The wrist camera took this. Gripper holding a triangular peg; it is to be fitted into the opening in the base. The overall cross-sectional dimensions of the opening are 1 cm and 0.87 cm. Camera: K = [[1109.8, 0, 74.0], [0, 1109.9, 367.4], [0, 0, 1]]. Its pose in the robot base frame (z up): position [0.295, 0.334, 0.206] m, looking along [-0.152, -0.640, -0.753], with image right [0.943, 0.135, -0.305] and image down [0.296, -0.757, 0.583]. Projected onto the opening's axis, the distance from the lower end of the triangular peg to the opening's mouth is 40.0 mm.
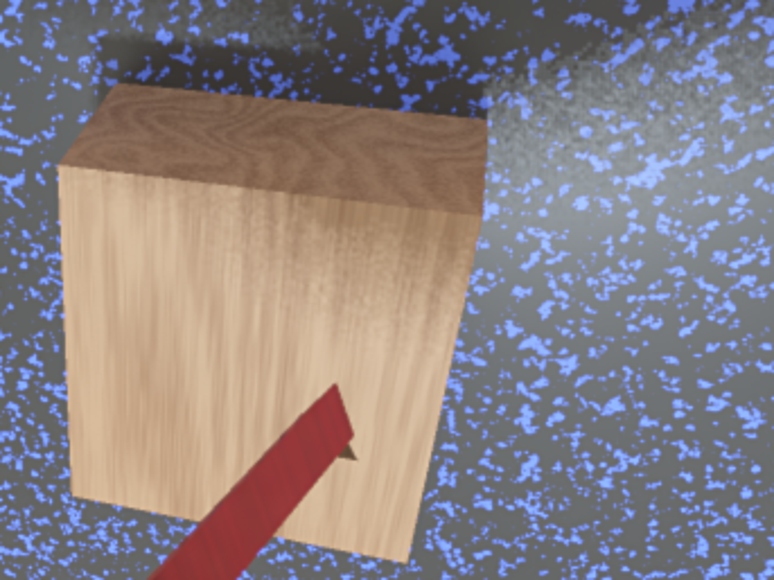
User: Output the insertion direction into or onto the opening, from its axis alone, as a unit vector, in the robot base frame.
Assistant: [0.00, 0.00, -1.00]
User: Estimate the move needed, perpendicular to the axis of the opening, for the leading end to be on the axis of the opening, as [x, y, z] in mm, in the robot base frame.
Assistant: [7.2, -40.2, 0.0]
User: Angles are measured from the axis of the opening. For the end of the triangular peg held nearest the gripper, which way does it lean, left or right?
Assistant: left
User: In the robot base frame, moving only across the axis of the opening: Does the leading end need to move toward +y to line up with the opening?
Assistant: No
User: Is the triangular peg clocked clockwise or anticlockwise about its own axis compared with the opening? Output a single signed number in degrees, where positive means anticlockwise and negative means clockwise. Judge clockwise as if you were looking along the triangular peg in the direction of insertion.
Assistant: -2
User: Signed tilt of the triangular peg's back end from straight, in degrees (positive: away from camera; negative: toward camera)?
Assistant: -9°
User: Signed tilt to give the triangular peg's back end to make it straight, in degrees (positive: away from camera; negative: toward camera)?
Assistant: +9°
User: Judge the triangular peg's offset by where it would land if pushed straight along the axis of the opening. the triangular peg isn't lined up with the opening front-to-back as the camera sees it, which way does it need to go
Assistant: back, away from the camera
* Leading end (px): [330, 410]
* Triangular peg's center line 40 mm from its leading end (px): [214, 540]
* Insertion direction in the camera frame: [0.30, -0.58, 0.75]
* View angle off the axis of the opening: 40°
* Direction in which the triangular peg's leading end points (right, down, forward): [0.54, -0.38, 0.75]
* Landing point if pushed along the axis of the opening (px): [359, 274]
